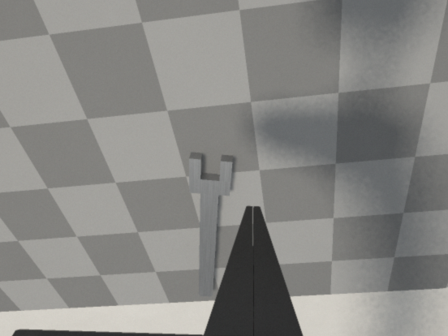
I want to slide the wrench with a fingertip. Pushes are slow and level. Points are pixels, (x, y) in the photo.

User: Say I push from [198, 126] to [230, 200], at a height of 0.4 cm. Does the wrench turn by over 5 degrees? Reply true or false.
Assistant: true
